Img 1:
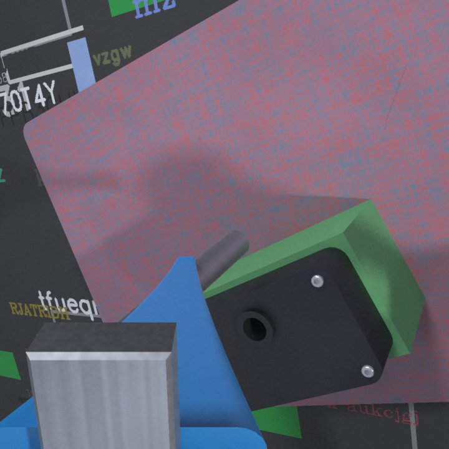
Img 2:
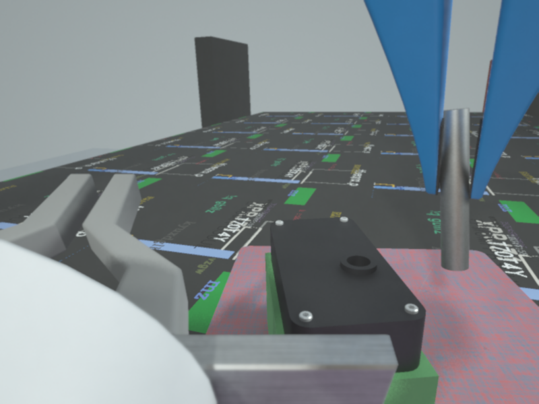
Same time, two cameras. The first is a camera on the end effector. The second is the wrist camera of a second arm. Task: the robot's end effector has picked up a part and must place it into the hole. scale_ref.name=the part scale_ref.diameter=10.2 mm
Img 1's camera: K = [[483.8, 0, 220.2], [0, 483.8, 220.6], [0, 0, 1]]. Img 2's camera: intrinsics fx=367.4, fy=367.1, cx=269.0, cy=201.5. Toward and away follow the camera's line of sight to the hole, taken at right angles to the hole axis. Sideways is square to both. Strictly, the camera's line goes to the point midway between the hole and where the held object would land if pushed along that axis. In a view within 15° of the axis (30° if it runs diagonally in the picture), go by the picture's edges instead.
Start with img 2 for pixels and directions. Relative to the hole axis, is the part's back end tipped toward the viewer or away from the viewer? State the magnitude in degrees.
Away, 5°

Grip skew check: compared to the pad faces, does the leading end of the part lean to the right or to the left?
Right

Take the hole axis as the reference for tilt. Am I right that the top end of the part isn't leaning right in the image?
Yes

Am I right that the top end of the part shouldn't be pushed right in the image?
No

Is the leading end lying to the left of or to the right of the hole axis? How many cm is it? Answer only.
Right, 3.81 cm

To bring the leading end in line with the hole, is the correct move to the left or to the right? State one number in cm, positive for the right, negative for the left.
-3.81
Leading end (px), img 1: (237, 242)
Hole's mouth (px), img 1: (254, 329)
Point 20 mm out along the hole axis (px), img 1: (231, 355)
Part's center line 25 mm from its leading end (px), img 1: (200, 274)
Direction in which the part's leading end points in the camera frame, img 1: [0.53, -0.40, 0.75]
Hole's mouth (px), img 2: (358, 260)
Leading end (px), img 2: (454, 266)
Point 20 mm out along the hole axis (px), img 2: (360, 218)
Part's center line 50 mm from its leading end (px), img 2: (454, 142)
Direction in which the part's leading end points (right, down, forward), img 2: [0.10, 0.98, 0.19]
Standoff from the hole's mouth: 0.33 cm
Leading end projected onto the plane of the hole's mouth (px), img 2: (453, 273)
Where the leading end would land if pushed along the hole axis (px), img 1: (241, 239)

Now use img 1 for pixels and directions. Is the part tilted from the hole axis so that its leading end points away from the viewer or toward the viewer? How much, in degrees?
Toward, 8°

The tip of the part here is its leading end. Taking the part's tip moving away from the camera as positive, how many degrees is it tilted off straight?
-8°
